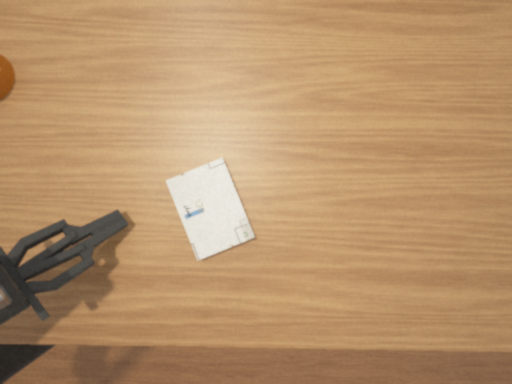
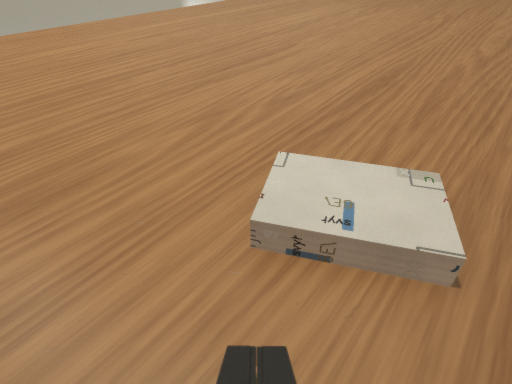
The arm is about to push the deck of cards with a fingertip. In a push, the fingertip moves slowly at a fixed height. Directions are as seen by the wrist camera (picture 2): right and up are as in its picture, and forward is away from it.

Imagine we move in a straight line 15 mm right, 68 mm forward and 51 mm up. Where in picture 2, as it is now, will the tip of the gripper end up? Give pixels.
[285, 199]

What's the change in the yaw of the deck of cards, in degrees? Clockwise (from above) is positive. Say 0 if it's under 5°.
27

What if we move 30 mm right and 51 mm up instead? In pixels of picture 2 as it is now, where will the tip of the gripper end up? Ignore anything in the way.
[349, 203]
